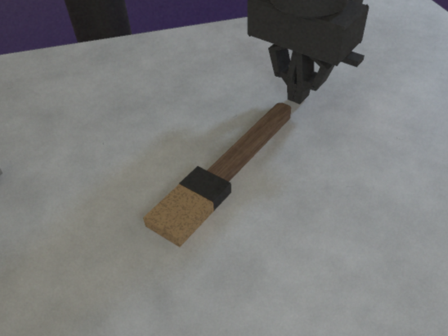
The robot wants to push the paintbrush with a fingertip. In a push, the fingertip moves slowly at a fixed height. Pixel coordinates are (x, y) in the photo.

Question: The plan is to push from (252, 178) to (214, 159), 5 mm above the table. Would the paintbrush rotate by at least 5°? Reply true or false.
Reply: true
